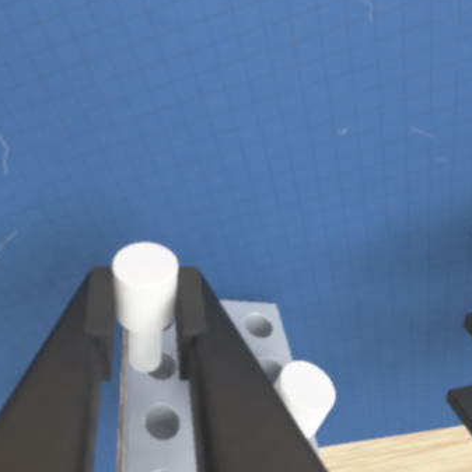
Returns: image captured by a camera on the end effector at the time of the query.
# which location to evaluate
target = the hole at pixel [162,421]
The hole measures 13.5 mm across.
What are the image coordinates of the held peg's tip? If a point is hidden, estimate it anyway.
[144, 360]
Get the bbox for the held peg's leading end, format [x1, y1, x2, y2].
[132, 350, 157, 371]
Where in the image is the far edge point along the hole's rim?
[165, 404]
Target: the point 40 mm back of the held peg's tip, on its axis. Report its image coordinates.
[144, 276]
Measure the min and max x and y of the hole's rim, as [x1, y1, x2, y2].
[144, 404, 179, 439]
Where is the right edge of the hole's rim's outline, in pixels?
[179, 425]
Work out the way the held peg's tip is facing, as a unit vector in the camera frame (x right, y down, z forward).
[0.00, 0.85, 0.53]
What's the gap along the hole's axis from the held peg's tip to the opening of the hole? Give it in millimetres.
33.9 mm
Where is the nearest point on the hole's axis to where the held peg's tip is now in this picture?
[174, 371]
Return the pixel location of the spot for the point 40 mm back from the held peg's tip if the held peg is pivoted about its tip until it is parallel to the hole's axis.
[158, 282]
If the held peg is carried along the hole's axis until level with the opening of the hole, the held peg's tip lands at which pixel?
[136, 410]
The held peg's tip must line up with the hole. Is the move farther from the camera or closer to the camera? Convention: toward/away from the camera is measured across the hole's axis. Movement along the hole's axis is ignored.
closer
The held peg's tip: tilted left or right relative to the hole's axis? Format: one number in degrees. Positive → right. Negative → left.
6
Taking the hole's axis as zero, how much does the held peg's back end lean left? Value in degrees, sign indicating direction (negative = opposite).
6
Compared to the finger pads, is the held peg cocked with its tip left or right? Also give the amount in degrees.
0°
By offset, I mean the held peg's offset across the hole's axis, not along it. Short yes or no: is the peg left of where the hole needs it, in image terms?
Yes
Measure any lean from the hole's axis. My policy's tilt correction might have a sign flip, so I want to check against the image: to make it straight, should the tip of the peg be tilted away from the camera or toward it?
The tip should be tilted away from the camera.
